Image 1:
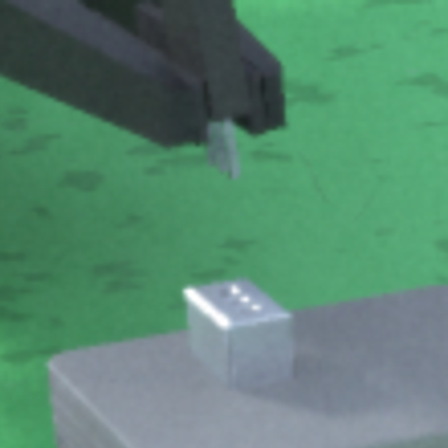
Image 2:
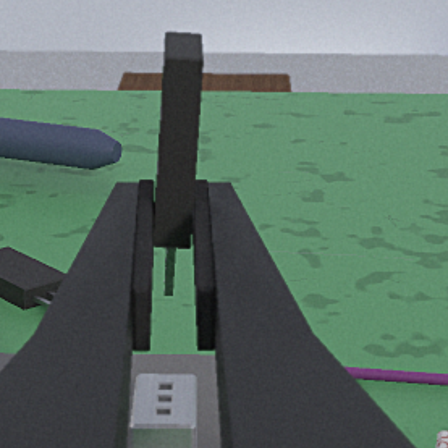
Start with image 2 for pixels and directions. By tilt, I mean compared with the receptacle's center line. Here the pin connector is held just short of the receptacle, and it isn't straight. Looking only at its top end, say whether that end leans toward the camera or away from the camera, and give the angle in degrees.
Toward the camera, 3°
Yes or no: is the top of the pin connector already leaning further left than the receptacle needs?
no
